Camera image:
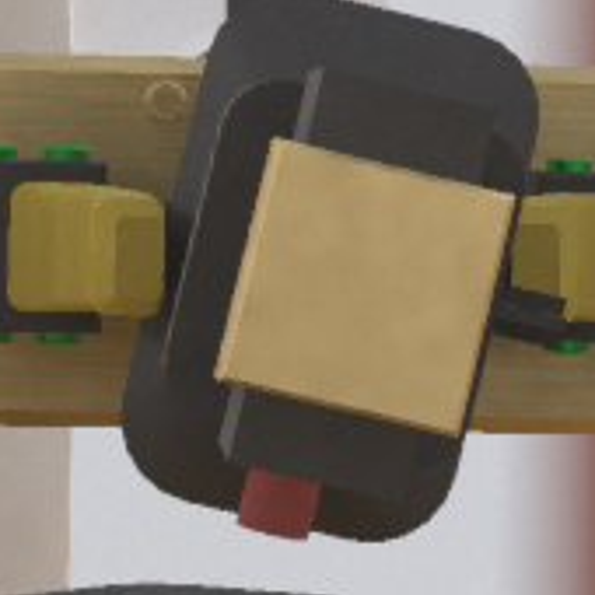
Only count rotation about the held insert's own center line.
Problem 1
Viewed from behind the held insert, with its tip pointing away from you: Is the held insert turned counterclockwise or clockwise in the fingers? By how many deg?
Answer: 12.3° counterclockwise
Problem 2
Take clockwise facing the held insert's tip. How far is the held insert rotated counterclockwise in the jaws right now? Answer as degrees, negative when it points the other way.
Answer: -12.3
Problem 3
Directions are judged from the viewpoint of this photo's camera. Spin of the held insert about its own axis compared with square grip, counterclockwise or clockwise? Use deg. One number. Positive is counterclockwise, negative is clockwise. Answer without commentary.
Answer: -12.3
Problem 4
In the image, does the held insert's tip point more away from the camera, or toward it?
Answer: Toward
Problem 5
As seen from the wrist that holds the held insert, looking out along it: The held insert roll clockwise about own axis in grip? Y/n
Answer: No
